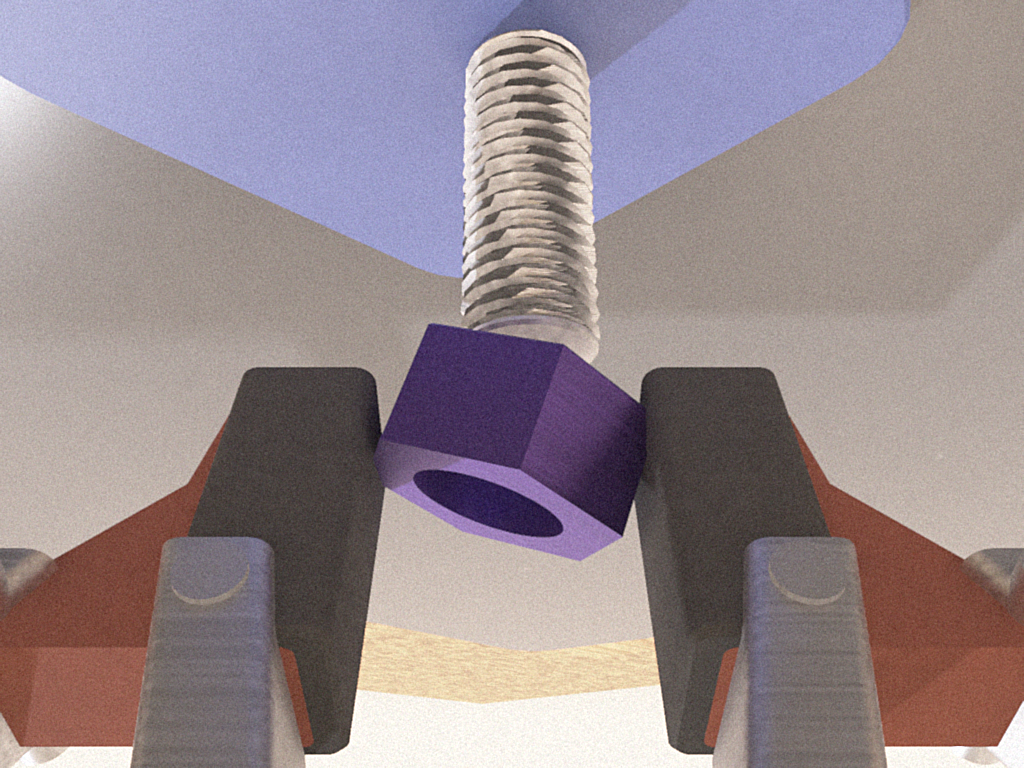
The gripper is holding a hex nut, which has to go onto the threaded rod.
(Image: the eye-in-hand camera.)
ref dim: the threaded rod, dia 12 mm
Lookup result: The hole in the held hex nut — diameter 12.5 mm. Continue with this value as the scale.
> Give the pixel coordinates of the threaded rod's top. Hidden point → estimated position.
(529, 354)
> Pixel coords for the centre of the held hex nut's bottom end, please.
(528, 391)
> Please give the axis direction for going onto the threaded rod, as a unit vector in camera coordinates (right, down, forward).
[0.00, -0.91, 0.41]
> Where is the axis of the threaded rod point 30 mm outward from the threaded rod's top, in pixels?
(533, 734)
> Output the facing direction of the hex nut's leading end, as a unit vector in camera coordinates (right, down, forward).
[0.32, -0.86, 0.39]
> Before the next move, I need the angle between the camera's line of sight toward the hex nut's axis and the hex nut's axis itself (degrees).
67
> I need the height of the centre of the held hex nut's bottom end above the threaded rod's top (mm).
3.5
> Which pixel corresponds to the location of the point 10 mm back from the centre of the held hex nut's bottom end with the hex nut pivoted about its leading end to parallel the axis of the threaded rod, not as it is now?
(529, 509)
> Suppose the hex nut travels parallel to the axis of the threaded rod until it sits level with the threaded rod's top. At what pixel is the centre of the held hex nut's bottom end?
(528, 353)
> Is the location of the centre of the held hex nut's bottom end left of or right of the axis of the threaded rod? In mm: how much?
0.1 mm left
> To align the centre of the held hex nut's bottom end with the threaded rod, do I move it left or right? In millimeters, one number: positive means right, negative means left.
0.1
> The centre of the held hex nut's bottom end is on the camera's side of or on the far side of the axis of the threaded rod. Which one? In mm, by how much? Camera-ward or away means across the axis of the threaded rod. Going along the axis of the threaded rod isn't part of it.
0.1 mm to the camera's side
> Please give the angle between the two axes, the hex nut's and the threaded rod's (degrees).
19
